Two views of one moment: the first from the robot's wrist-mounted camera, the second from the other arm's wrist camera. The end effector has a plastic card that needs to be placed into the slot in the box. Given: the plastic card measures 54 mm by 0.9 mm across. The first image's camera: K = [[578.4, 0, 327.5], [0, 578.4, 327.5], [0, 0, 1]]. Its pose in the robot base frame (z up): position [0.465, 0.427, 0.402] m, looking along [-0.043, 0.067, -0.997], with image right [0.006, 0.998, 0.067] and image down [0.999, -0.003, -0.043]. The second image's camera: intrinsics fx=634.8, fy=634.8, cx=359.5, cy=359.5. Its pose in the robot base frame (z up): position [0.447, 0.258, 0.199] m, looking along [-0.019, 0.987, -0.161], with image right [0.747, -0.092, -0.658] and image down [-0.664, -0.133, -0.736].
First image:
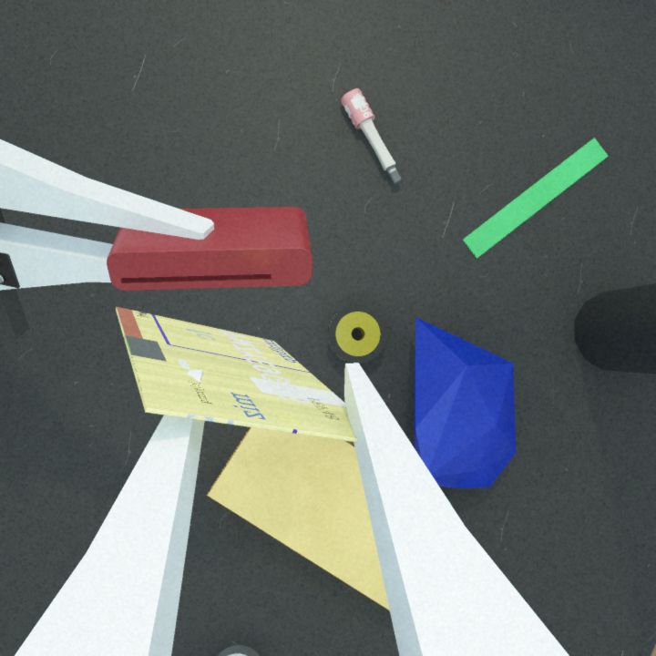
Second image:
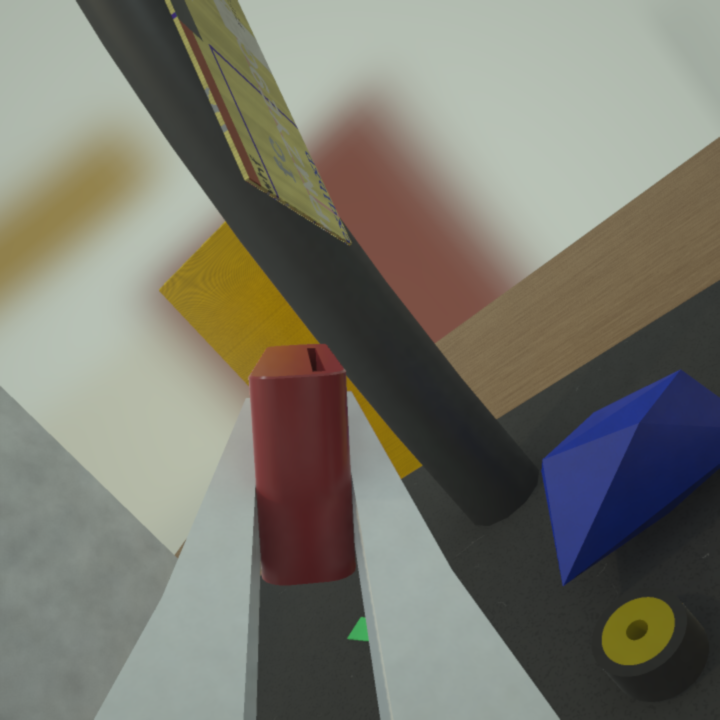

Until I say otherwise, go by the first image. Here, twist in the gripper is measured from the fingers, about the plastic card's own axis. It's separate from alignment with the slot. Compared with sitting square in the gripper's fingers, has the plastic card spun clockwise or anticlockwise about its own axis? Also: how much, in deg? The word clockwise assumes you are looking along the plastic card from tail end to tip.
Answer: 19 degrees clockwise
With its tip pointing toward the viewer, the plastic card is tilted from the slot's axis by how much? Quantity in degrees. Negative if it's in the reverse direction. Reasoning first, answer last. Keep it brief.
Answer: Tip at (199, 326)
50 mm back along its center line: (236, 373)
If it were straight, that would be at (184, 436)
The difference has a component of 55.0 px toward the viewer
At about 2.79 px/mm, that's 55.0 / 2.79 = 19.7 mm
Its tail end leans asin(19.7 / 50) = 23° that way, so its tip points away from the viewer
Answer: -23
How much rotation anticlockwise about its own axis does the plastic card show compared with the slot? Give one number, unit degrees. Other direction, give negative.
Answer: -22
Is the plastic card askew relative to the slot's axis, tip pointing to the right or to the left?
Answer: Left
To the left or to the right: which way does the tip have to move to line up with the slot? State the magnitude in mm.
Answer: 3.2 mm left
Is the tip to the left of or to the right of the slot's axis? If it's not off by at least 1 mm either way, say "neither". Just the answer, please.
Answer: Right
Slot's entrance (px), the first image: (197, 278)
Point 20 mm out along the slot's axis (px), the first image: (192, 308)
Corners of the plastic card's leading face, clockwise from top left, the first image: (120, 307), (270, 340), (269, 342), (120, 310)
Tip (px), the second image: (308, 218)
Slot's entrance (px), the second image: (314, 357)
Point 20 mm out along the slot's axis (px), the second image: (309, 262)
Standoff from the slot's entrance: 29.6 mm
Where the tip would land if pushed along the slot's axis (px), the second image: (316, 355)
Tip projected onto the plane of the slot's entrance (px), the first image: (205, 279)
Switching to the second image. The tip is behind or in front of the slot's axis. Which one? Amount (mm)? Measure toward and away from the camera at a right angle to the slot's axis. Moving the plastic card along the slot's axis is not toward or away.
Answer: 3.2 mm behind
